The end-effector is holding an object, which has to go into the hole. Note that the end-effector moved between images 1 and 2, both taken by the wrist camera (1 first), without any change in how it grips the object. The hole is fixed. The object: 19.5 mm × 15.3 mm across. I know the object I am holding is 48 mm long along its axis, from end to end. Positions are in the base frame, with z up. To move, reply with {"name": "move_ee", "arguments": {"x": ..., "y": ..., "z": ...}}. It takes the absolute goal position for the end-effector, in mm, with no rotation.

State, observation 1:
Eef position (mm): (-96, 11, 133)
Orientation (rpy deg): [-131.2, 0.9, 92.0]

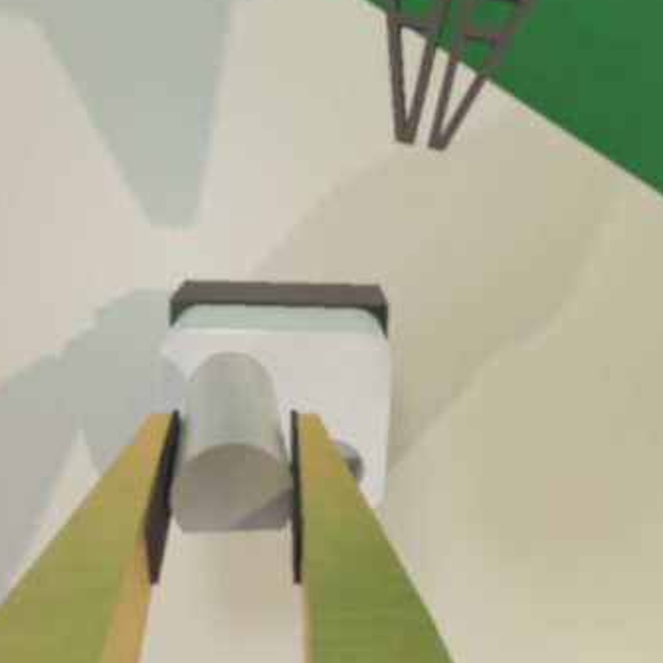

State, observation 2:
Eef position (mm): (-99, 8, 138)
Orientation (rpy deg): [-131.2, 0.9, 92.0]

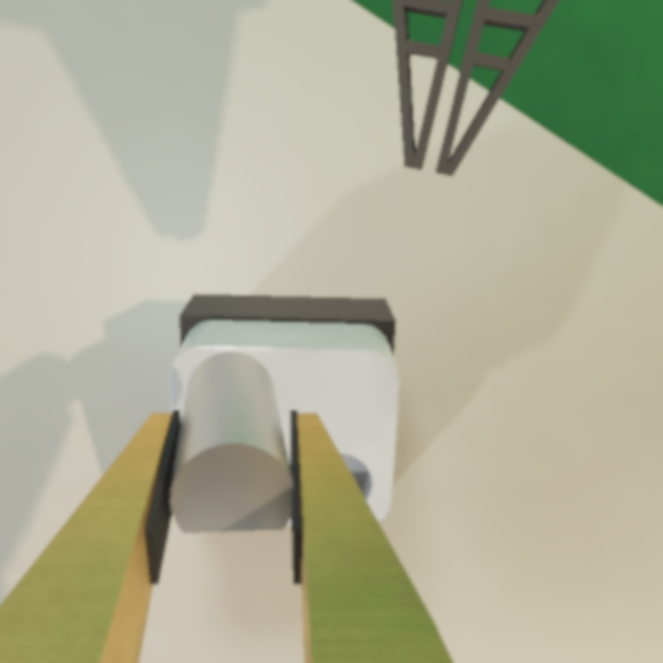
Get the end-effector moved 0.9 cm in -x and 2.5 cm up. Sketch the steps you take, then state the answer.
Now at (-99, 8, 138)
Move by (-9, 0, 25)
x: -99 - 9 = -108
y: 8 + 0 = 8
z: 138 + 25 = 163
Answer: {"name": "move_ee", "arguments": {"x": -108, "y": 8, "z": 163}}
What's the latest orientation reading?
[-131.2, 0.9, 92.0]
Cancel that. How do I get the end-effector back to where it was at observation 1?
{"name": "move_ee", "arguments": {"x": -96, "y": 11, "z": 133}}
